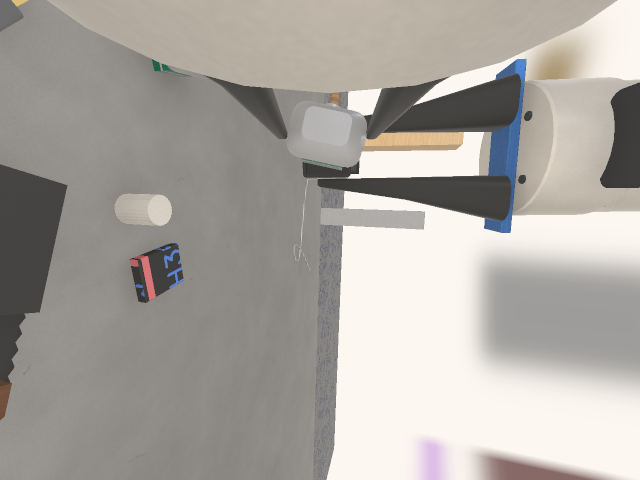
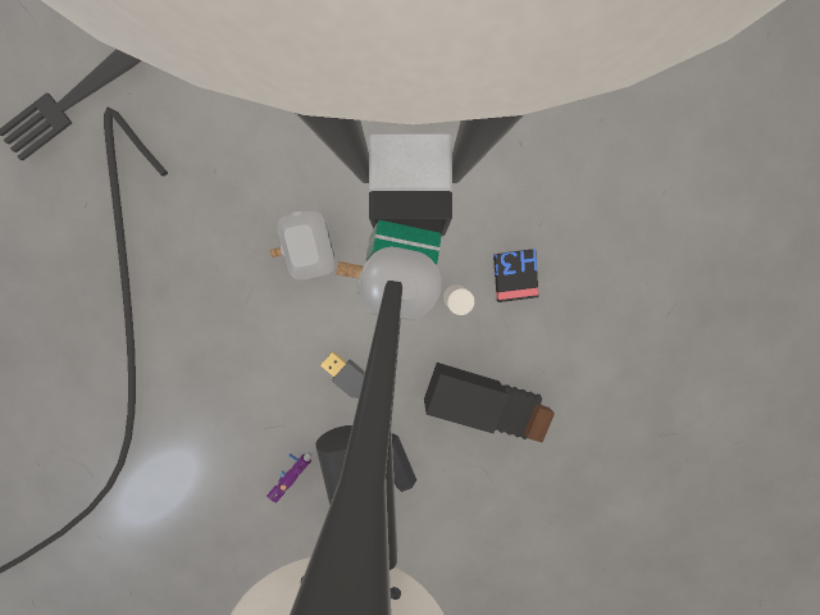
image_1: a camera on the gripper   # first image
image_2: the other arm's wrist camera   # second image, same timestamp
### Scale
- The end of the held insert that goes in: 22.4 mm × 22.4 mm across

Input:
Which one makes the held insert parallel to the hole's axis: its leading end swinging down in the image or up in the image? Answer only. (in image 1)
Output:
up

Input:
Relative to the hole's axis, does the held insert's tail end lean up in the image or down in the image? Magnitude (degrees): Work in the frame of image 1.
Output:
9° up
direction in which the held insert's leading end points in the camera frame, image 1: [0.02, -0.01, 1.00]
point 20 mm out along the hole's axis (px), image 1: (326, 146)
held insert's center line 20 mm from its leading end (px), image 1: (326, 134)
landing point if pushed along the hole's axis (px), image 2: (403, 228)
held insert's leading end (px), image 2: (403, 233)
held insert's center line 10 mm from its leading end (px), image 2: (399, 259)
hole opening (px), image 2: (410, 228)

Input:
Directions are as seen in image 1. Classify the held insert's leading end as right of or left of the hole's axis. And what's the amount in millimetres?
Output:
0.1 mm left

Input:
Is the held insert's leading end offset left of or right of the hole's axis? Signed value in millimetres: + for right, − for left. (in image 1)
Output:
-0.1
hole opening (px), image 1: (326, 152)
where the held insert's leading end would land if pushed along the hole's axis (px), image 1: (326, 147)
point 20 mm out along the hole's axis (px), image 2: (410, 282)

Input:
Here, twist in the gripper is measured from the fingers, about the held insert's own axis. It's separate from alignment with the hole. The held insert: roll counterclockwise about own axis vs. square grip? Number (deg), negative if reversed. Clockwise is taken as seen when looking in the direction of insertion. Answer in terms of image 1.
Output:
-12
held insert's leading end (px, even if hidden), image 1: (326, 147)

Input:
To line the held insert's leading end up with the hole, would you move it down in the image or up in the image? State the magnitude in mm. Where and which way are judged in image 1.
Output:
2.5 mm down

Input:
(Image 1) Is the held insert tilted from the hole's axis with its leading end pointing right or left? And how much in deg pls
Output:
1° left
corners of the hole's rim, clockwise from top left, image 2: (374, 219), (446, 219), (440, 235), (380, 235)

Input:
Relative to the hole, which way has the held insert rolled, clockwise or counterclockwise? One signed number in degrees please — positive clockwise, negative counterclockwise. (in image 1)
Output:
+13
